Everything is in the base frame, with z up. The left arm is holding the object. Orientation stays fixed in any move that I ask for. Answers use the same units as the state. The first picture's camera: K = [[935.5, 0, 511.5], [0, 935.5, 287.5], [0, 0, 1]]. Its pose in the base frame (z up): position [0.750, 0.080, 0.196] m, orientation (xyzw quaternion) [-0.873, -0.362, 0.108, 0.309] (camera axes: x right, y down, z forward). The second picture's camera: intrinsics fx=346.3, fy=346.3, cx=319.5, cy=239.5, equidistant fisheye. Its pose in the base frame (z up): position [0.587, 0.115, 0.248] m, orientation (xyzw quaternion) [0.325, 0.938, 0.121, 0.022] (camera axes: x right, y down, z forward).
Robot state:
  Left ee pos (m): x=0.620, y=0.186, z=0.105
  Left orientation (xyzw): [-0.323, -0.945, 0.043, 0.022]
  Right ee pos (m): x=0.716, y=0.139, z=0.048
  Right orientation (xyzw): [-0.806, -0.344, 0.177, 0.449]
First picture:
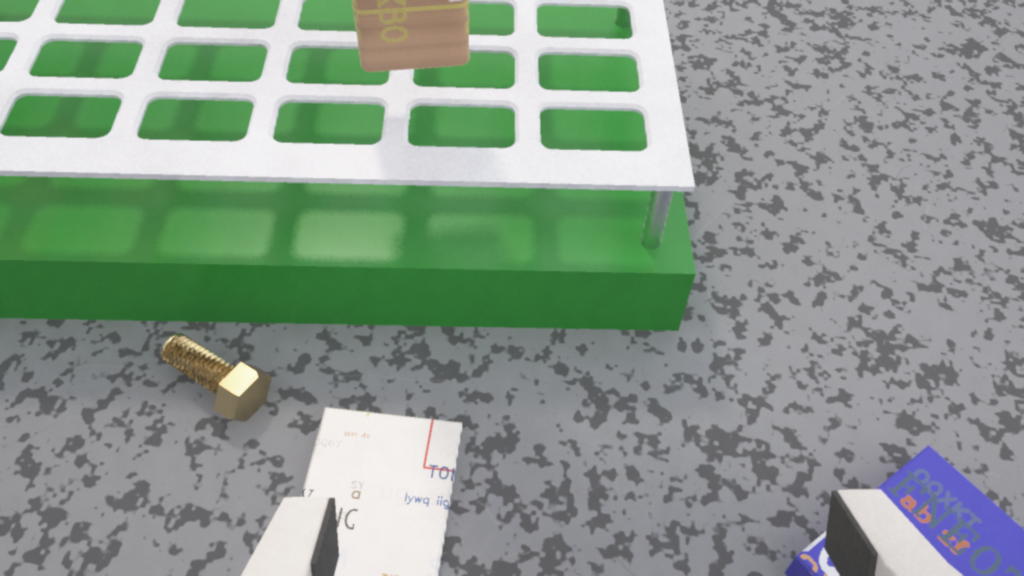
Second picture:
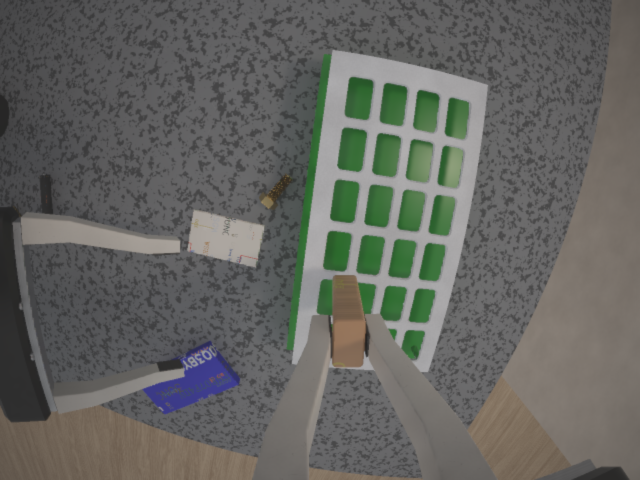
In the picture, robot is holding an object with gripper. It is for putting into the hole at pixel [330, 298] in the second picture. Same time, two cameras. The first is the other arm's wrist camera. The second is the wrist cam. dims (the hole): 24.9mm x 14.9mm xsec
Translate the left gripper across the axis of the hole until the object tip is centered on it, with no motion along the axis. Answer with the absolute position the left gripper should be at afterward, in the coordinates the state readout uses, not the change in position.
x=0.632, y=0.189, z=0.105
